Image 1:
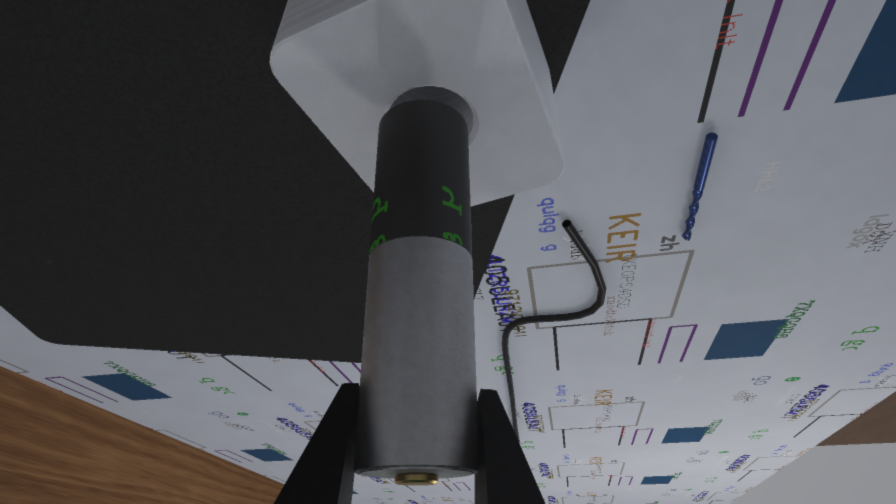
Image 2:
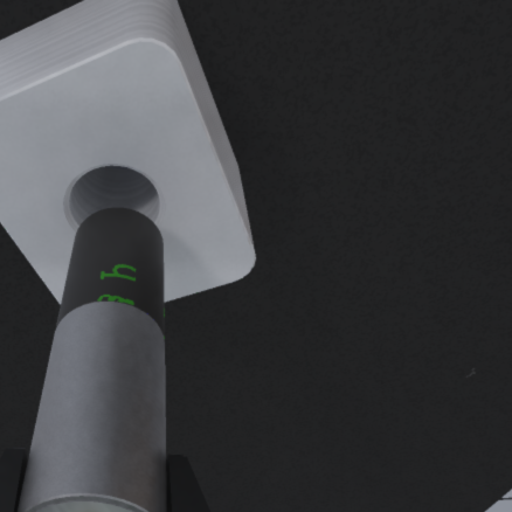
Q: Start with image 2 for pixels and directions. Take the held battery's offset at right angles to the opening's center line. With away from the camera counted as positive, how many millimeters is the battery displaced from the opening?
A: 4 mm
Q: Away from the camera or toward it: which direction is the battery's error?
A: Away from the camera.
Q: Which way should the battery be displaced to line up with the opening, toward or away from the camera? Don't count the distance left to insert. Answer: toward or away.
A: toward
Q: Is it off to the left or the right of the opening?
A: right
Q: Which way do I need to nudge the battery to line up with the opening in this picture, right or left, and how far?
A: Left, 1 mm
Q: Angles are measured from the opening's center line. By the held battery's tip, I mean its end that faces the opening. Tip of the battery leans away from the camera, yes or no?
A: Yes
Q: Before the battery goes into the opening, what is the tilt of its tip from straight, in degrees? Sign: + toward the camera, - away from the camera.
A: -6.3°
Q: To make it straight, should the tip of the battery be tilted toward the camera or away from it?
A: The tip should be tilted 6.3° toward the camera.
